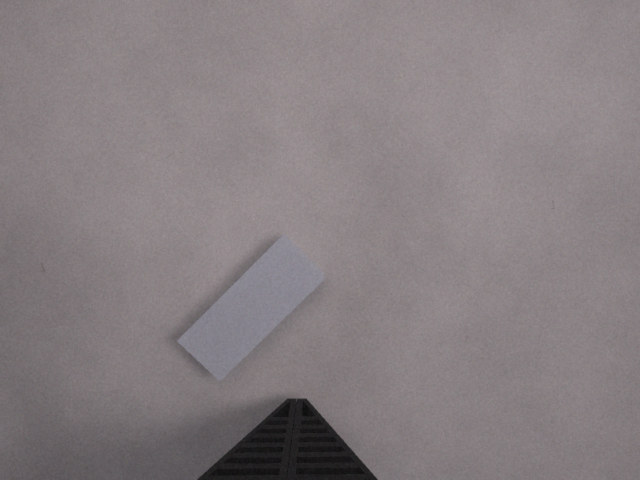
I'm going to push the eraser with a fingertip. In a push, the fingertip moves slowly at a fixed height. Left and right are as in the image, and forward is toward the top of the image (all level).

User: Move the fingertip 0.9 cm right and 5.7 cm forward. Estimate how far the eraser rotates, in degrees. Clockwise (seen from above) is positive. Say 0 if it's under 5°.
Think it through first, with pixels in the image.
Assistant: The push goes from (297, 411) to (323, 252).
In the image, it goes mostly up.
The center of mass is at (252, 306).
The push's line passes right of the center of mass.
Pushing up, right of the center of mass, turns it counterclockwise.
Answer: -17
